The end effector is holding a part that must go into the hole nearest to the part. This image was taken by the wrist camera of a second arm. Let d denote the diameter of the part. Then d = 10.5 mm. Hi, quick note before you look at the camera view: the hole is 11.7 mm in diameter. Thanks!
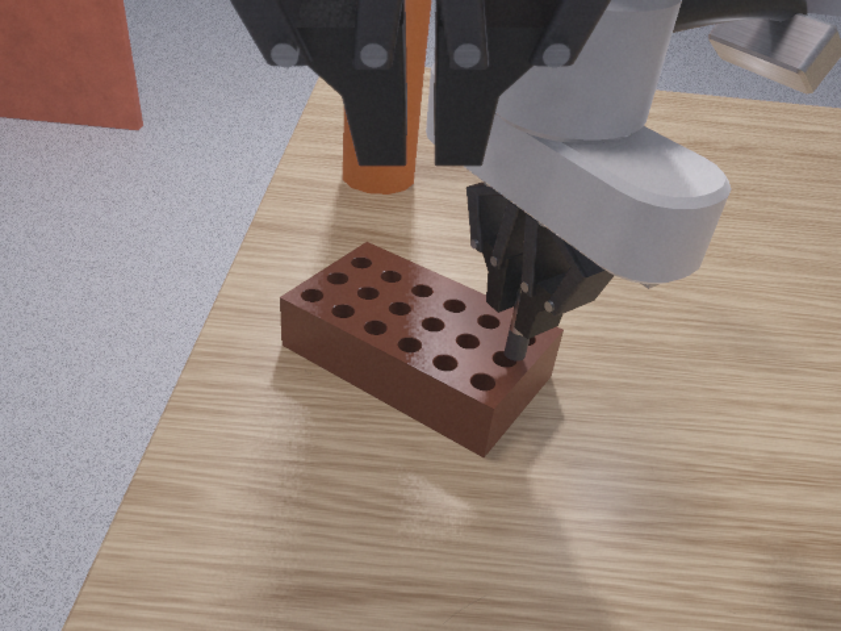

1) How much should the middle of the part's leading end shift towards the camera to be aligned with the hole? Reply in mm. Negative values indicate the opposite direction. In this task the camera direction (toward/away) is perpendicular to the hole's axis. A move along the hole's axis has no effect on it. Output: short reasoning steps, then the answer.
Bottom at (514, 355), hole at (504, 358)
Gap along the axis ≈ 2.6 mm
Pushed straight in, it lands at (513, 359)
Its miss has a component of 1.7 px away from the camera
Scale that way ≈ 1.31 px/mm
Offset = 1.7 / 1.31 = 1.3 mm
Answer: +1.3
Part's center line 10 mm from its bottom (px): (518, 338)
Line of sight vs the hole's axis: 50°
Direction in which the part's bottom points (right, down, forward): [-0.12, 0.84, 0.52]
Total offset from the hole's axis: 4.5 mm
